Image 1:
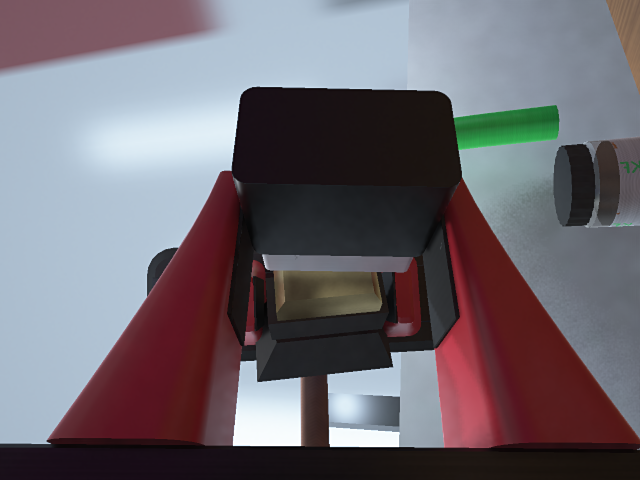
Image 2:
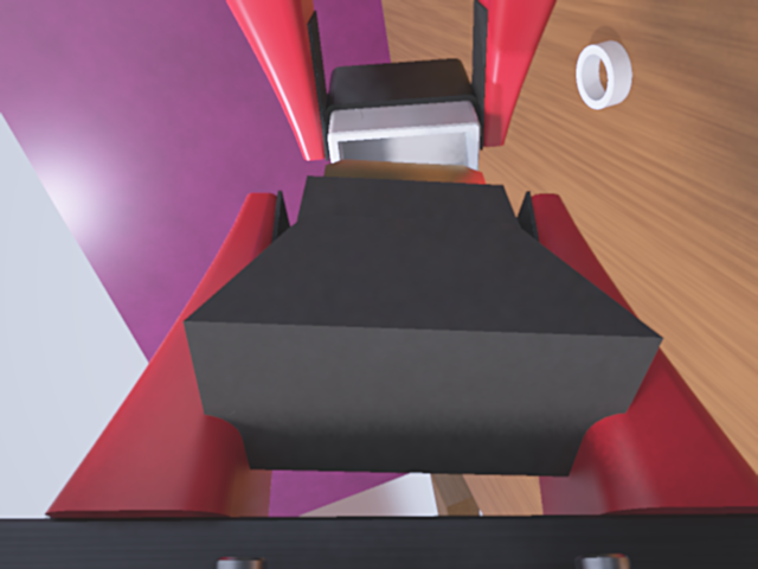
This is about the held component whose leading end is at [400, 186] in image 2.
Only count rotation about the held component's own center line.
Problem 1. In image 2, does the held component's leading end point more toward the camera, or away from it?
away
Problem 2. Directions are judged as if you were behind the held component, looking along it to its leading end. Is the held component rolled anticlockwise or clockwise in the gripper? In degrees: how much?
clockwise, 2.7 degrees
